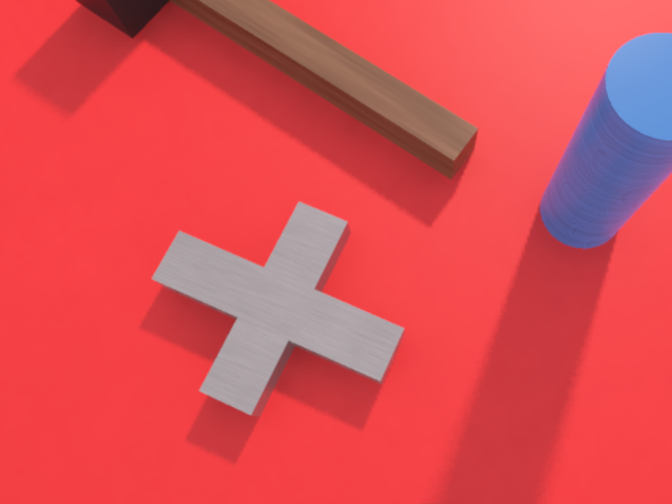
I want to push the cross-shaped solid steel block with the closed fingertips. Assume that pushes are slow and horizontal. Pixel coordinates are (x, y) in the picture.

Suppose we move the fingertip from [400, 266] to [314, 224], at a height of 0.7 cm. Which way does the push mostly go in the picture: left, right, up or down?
left

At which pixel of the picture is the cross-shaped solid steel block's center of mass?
[279, 307]

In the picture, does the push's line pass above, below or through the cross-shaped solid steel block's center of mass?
Above it

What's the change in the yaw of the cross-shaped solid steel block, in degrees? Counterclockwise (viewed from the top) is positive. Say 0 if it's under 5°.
21
